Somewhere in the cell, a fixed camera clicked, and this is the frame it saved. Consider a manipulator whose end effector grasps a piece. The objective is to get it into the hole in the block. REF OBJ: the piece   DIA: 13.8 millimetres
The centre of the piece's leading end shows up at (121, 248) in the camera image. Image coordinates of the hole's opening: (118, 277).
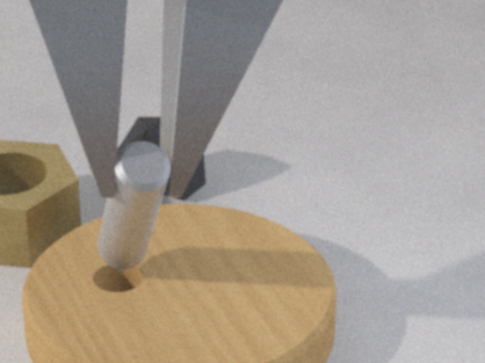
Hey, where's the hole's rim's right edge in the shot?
(144, 276)

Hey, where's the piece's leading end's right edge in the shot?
(140, 248)

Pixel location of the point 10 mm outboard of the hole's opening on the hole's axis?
(117, 247)

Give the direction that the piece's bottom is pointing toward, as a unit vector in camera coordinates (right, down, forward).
[-0.08, 0.36, 0.93]

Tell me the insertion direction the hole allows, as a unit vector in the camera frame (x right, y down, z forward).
[0.05, 0.81, 0.58]

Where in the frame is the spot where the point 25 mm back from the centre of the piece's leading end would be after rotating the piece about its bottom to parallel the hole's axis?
(118, 171)

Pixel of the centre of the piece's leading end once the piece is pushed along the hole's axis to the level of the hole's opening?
(122, 269)

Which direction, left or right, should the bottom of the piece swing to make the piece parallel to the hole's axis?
right

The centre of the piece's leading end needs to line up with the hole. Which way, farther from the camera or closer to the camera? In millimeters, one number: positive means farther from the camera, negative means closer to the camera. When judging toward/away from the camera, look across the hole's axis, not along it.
-4.0

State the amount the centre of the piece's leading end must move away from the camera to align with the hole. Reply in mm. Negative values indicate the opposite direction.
-4.0

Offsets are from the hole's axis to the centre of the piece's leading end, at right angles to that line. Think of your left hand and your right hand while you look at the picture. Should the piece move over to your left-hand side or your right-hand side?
It should move over to the left-hand side.

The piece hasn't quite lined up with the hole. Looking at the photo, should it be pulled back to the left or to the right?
It should be pulled back to the left.

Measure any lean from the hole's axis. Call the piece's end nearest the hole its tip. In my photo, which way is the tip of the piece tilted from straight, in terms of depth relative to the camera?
Away from the camera

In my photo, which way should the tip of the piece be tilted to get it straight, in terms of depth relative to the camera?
Toward the camera
